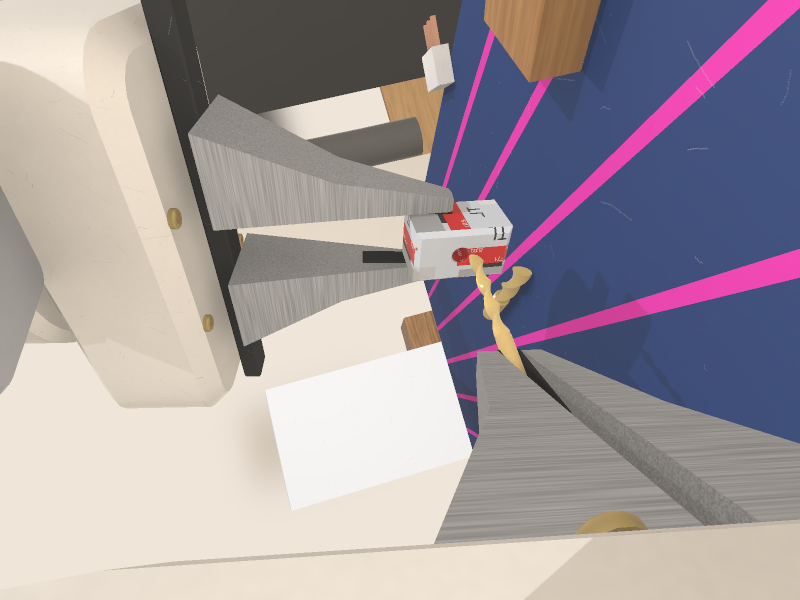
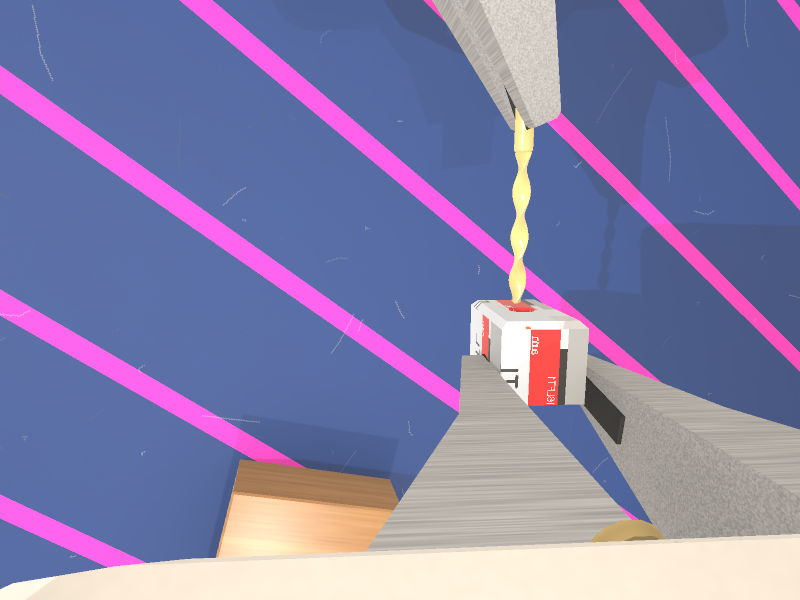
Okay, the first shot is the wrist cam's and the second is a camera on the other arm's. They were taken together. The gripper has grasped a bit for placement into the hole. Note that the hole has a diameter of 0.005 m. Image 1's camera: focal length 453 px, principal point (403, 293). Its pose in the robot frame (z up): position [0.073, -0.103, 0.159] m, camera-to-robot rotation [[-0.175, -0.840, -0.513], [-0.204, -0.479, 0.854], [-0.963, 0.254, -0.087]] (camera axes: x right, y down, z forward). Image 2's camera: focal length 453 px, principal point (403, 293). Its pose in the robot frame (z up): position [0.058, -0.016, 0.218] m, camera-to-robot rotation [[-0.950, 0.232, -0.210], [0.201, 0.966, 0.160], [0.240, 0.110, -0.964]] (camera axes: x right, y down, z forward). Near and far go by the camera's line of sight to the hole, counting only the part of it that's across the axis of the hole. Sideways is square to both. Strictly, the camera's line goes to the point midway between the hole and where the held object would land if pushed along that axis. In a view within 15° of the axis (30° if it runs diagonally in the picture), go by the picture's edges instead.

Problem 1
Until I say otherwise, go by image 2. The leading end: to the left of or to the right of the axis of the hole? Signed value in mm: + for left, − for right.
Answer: 1.1
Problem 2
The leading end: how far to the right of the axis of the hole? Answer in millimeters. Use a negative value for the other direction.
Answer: -1.1
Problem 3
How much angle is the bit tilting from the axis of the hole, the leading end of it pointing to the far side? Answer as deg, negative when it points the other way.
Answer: 7
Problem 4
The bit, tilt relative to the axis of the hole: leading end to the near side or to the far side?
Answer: Far side
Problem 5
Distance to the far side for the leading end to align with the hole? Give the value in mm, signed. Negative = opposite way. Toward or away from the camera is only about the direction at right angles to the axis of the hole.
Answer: -3.7
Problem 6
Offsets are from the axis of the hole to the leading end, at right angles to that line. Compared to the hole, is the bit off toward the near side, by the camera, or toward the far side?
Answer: Toward the far side, 3.7 mm.
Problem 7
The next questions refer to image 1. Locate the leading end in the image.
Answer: (475, 257)
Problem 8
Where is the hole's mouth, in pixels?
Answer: (460, 255)
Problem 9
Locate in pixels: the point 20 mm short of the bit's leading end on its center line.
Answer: (491, 302)
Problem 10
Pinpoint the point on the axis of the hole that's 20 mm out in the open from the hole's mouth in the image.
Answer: (484, 302)
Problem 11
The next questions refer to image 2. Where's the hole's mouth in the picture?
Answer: (521, 309)
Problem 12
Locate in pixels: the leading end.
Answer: (516, 301)
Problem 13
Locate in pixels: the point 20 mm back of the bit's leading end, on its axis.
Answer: (520, 211)
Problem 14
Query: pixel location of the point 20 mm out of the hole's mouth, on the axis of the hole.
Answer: (525, 216)
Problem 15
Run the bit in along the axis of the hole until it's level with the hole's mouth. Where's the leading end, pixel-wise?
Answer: (516, 306)
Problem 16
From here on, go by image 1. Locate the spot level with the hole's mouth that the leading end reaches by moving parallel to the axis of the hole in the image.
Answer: (473, 254)
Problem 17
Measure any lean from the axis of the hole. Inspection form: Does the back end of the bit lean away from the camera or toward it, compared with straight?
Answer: The back end leans 5° toward the camera.
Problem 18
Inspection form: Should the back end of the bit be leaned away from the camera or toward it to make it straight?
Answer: The back end should be leaned 5° away from the camera.
